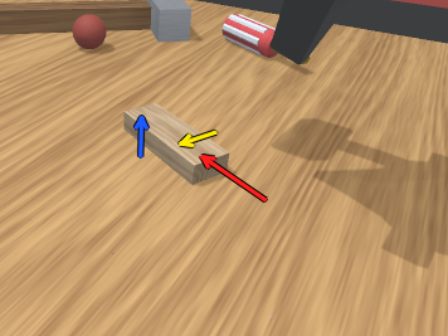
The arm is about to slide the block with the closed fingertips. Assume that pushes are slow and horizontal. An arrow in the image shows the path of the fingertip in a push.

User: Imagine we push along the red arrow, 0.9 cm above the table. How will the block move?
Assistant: It slides along with almost no turn.
